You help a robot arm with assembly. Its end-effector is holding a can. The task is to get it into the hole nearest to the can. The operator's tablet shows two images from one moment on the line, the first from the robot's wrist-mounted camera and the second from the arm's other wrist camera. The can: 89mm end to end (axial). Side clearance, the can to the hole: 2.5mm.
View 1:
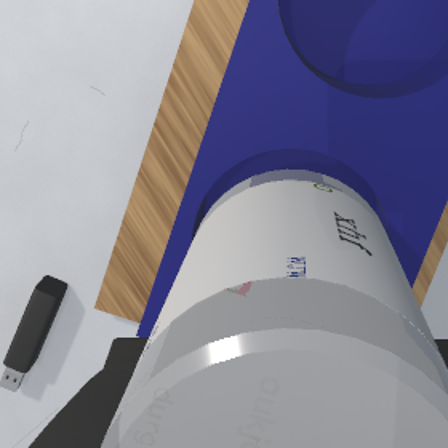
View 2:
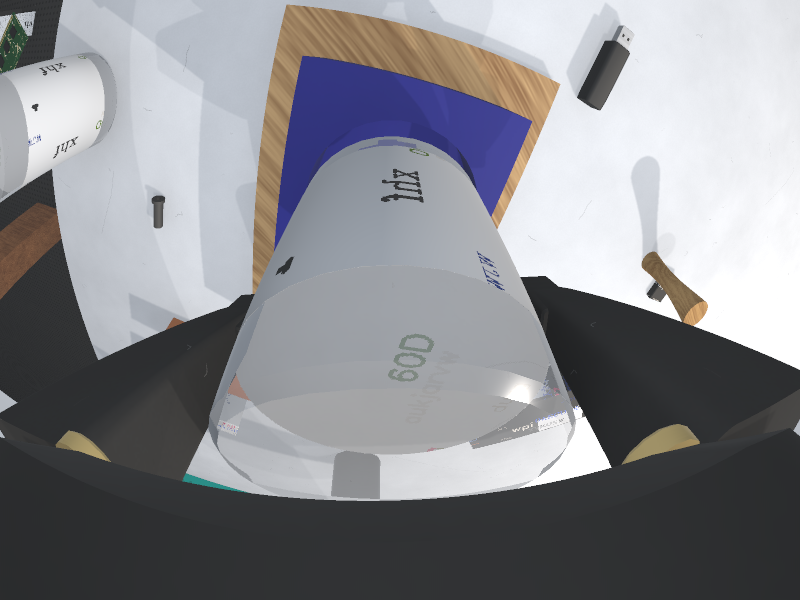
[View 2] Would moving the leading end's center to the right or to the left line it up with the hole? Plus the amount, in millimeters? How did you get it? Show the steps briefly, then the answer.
Leading end at (391, 221), hole at (391, 205)
Gap along the axis ≈ 13.7 mm
Pushed straight in, it lands at (391, 205)
Its miss has a component of 0.0 px to the left
Scale that way ≈ 2.55 px/mm
Offset = 0.0 / 2.55 = 0.0 mm
Final answer: 0.0 mm
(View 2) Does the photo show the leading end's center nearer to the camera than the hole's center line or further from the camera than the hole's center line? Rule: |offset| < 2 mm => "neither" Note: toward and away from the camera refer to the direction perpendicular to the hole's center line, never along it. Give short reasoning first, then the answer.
View 2: leading end at (391, 221), hole at (391, 205)
View 1: leading end at (291, 265), hole at (291, 245)
Let g be the gap along the axis, d the offset away from view 2's camera, and s the offset to the right in view 2
s ≈ 0.0 mm
In view 2 it looks 5.5 mm out along the axis: 0.4 g + 0.92 d = 5.5
In view 1 it looks 6.0 mm out along the axis: 0.44 g - 0.89 d - 0.09 s = 6.0
Solving: g = 13.7 mm, d = 0.0 mm
Final answer: neither
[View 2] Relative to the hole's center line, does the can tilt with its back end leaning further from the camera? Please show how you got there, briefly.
If it were straight, the can would be seen about 26° from end-on
It's seen about 28° from end-on
Its back end leans 28 - 26 = 2° further from the camera, so its leading end points nearer to the camera
Final answer: yes
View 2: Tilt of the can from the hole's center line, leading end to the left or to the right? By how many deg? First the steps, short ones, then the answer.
Leading end at (391, 221)
50 mm back along its center line: (391, 321)
If it were straight, that would be at (389, 314)
The difference has a component of 1.8 px to the right
At about 4.19 px/mm, that's 1.8 / 4.19 = 0.4 mm
Its back end leans asin(0.4 / 50) = 0° that way
Final answer: 0°
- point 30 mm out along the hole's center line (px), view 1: (291, 293)
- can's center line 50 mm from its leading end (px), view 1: (291, 368)
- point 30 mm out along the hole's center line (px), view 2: (390, 243)
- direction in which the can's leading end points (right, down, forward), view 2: [-0.02, -0.67, 0.75]
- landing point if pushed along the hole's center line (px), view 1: (291, 245)
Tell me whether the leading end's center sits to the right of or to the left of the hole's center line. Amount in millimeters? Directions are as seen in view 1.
0.0 mm
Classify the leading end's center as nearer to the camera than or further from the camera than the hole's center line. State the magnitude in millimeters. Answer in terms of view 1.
0.0 mm
